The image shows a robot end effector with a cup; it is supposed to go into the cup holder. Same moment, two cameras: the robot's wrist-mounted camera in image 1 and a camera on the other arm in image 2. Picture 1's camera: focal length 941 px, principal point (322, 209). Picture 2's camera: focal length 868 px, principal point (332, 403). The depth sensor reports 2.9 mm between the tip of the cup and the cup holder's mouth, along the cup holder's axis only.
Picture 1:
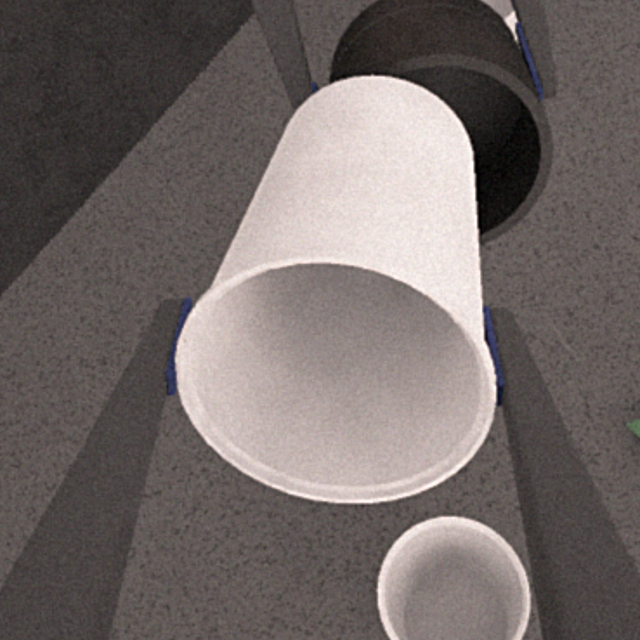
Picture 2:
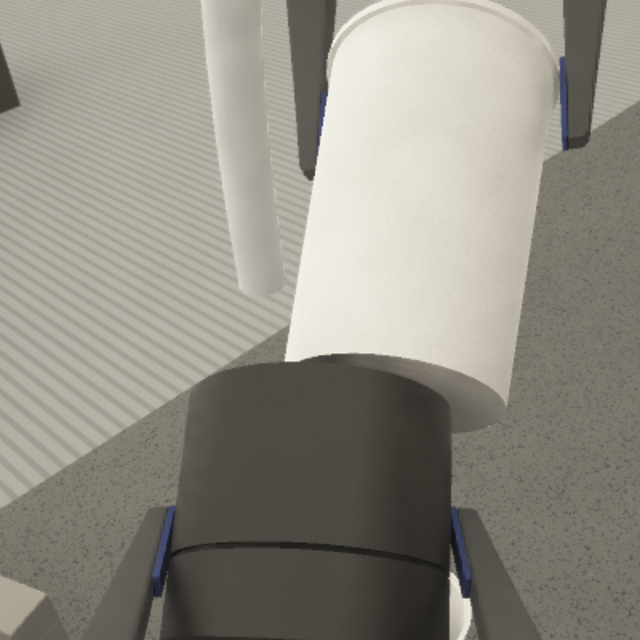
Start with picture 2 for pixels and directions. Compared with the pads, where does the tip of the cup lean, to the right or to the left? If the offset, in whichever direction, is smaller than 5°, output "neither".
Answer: Left
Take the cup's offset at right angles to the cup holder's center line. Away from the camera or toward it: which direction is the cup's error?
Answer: Toward the camera.
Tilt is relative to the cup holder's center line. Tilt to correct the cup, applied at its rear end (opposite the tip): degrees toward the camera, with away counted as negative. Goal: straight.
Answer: -2°
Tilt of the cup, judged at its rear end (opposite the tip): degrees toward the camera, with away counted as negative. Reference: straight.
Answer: 2°
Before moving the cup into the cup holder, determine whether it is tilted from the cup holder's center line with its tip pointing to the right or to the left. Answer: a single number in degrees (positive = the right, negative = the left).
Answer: -6
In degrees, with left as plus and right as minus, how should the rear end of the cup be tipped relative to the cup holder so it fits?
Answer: +6°
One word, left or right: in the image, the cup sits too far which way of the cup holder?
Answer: right
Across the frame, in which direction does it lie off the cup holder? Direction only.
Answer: right
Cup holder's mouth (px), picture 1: (438, 160)
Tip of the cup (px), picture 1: (375, 165)
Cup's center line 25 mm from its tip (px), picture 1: (365, 216)
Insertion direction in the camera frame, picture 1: [0.03, -0.52, 0.85]
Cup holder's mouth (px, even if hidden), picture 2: (320, 412)
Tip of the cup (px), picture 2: (392, 398)
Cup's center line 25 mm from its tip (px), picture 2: (408, 296)
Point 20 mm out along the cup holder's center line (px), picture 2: (326, 331)
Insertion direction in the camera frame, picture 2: [-0.06, 0.94, -0.34]
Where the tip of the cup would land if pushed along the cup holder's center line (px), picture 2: (392, 410)
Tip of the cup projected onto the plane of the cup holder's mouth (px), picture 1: (375, 160)
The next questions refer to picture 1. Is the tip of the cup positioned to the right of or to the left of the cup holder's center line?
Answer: Left
